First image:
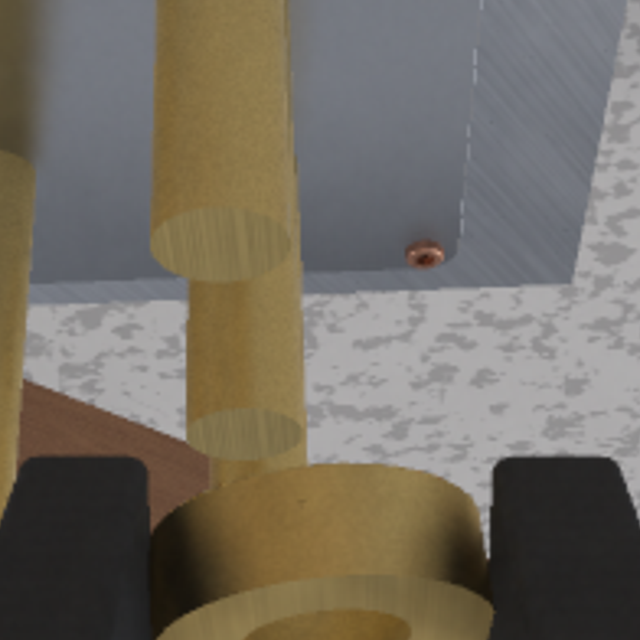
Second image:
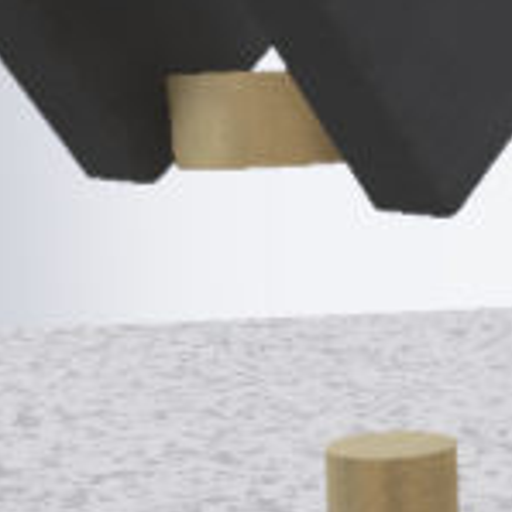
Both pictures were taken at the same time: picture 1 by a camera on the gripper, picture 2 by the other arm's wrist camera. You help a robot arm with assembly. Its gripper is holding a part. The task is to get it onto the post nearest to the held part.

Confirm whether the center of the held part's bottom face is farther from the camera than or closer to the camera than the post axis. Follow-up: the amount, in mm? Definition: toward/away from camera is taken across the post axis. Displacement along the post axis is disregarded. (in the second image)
farther, 5 mm
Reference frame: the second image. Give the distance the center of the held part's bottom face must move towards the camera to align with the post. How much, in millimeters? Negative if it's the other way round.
+5
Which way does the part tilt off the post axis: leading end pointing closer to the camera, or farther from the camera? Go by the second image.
closer
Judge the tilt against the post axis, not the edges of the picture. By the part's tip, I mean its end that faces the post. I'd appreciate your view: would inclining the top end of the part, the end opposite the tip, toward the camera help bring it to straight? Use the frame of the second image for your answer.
Yes
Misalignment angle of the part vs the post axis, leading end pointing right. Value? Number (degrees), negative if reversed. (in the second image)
+3
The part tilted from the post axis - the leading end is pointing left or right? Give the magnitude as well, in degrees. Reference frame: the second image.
right, 3°
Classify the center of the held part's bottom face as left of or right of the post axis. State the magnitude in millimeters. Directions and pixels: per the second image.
left, 5 mm
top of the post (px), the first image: x=220, y=245
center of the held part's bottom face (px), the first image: x=313, y=534
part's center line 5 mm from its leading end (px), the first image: x=320, y=594
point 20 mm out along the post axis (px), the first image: x=221, y=455
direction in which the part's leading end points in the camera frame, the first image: [-0.10, -0.82, 0.56]
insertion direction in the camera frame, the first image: [-0.03, -0.83, 0.56]
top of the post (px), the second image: x=391, y=444
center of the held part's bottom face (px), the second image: x=321, y=159
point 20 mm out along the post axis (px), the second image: x=382, y=236
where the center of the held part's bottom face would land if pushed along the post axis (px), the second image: x=333, y=436
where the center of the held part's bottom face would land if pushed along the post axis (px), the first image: x=304, y=244
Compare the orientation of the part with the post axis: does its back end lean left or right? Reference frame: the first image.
right
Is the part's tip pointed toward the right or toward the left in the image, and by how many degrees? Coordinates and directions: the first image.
Toward the left, 4°
